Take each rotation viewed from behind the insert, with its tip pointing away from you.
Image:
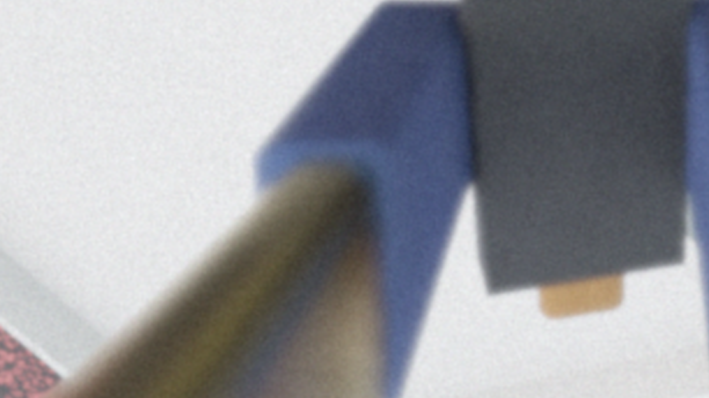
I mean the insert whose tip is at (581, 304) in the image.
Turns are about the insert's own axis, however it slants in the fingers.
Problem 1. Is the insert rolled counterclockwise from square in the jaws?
yes

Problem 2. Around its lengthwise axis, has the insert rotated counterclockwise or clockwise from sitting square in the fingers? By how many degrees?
counterclockwise, 14.1 deg
